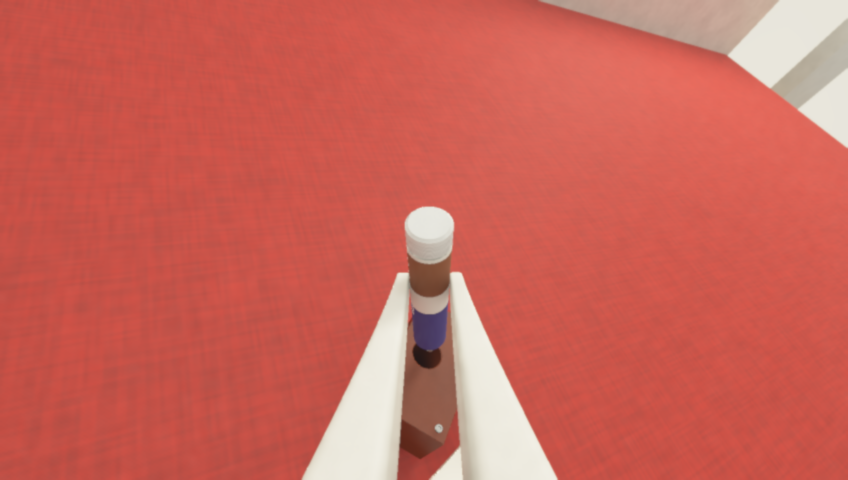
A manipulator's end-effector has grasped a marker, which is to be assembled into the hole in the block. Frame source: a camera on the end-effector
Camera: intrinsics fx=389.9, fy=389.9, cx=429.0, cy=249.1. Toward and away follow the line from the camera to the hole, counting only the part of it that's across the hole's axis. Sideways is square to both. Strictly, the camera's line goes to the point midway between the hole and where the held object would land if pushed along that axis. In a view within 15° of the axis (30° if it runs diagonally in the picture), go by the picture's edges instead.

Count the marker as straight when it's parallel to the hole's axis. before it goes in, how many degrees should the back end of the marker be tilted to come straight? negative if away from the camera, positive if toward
-13°

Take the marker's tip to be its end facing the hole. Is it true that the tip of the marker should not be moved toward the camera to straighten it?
No

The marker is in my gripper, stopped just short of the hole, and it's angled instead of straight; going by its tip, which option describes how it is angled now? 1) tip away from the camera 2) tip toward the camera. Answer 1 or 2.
1

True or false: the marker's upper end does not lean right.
true

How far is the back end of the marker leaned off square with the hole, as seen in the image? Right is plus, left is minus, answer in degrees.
-15°

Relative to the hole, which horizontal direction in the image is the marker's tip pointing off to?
Right
